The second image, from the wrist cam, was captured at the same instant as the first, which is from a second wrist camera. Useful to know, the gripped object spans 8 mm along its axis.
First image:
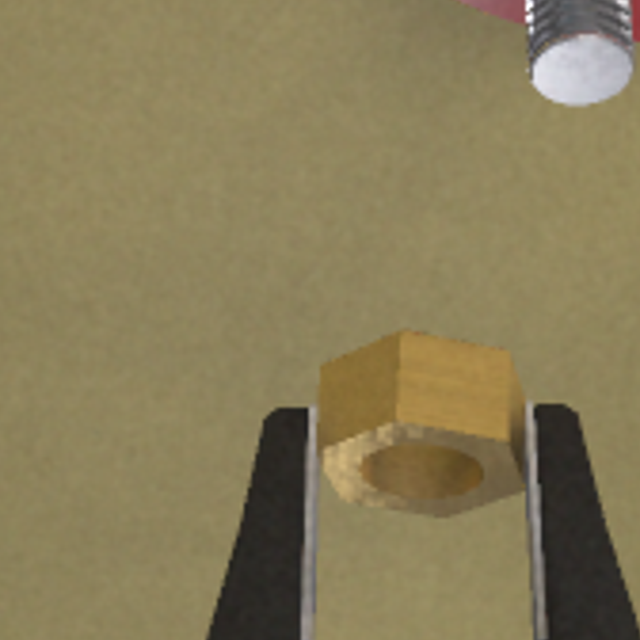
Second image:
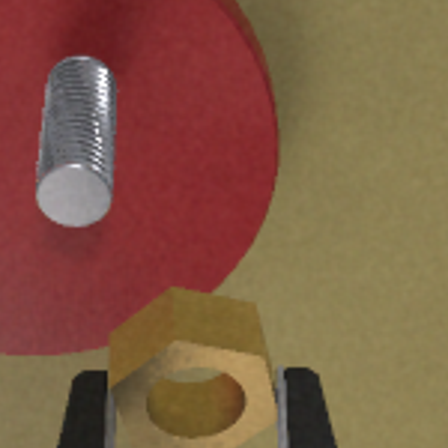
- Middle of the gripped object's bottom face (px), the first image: (425, 382)
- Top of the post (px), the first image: (582, 72)
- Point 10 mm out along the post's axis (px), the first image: (586, 162)
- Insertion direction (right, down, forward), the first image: [0.01, -0.91, 0.42]
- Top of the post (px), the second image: (73, 197)
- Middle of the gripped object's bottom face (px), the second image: (191, 348)
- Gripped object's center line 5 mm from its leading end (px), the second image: (194, 380)
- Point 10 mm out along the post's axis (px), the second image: (70, 247)
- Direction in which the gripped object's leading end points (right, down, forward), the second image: [-0.05, -0.73, 0.68]
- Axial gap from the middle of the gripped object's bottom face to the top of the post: 31.0 mm
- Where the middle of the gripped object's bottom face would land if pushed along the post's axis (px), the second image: (186, 178)
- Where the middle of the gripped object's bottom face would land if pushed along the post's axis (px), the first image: (426, 91)
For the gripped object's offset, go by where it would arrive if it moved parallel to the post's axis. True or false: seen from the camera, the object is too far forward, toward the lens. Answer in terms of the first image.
False
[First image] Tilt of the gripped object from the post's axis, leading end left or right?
Right
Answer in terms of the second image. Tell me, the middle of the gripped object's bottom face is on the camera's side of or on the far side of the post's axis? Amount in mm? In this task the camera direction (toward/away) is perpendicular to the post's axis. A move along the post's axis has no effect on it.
Camera's side, 3.5 mm
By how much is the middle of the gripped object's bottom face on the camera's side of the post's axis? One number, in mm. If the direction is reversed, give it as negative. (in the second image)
3.5
